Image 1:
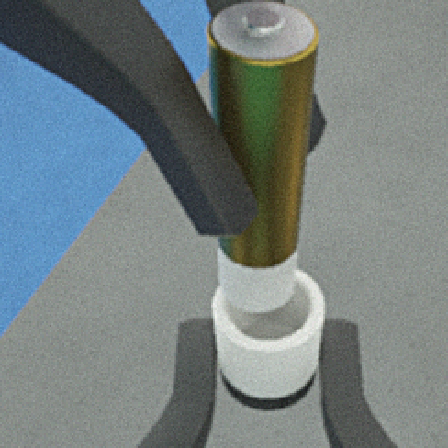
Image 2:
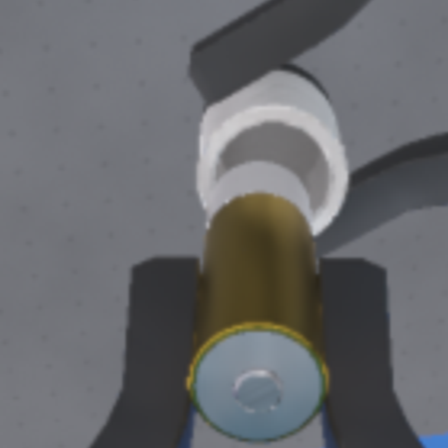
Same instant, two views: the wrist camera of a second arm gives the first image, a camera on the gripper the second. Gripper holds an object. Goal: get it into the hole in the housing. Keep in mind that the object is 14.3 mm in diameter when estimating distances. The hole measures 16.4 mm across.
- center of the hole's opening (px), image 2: [272, 179]
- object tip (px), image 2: [259, 208]
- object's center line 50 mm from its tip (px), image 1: [263, 28]
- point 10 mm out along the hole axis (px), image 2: [275, 206]
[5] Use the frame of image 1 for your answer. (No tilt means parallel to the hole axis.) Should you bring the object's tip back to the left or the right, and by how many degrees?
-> The right, 2°
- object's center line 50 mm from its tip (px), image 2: [258, 387]
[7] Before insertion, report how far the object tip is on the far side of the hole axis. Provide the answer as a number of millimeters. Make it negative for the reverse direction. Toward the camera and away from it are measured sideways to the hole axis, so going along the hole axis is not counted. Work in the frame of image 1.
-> +3.6
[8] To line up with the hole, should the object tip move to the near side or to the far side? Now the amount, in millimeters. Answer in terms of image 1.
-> near side, 3.6 mm
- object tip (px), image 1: [257, 283]
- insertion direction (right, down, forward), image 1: [-0.03, 0.53, 0.85]
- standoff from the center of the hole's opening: 1.7 mm
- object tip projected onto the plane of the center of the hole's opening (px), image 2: [259, 204]
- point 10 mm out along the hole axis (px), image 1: [269, 269]
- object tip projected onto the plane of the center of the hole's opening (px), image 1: [257, 289]
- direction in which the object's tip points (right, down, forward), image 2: [-0.01, -0.49, 0.87]
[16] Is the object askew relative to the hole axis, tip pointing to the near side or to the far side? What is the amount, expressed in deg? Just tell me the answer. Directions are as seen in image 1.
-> near side, 1 degree
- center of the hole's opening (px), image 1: [268, 303]
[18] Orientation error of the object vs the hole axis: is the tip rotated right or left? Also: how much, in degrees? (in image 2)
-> right, 1 degree
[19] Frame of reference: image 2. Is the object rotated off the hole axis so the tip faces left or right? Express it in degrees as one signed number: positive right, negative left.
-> +1
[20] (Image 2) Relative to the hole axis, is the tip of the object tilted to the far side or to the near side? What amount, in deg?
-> far side, 1 degree
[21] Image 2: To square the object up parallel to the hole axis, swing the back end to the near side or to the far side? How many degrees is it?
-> far side, 1 degree
